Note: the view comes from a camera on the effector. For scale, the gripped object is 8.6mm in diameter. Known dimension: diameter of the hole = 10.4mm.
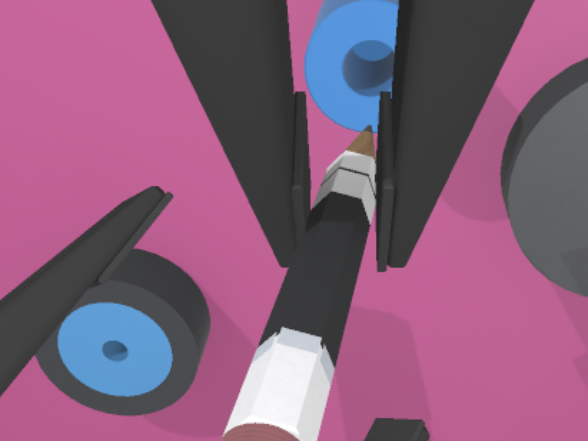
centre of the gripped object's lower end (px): (369, 127)
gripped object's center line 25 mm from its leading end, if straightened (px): (366, 185)
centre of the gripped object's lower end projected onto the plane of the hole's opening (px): (370, 105)
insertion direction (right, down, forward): [0.05, -0.49, 0.87]
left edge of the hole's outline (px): (342, 68)
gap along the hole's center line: 12 mm
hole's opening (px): (371, 69)
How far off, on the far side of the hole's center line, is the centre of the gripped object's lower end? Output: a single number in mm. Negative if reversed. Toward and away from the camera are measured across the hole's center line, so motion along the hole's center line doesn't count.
7
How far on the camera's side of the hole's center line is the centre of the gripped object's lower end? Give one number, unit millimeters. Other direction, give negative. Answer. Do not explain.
-7
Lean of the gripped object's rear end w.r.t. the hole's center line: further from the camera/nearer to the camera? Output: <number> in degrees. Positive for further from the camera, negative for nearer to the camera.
3
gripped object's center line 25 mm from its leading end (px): (348, 192)
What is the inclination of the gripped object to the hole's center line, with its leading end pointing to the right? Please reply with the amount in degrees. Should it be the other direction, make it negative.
6
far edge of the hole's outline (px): (369, 97)
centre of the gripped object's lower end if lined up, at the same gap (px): (369, 89)
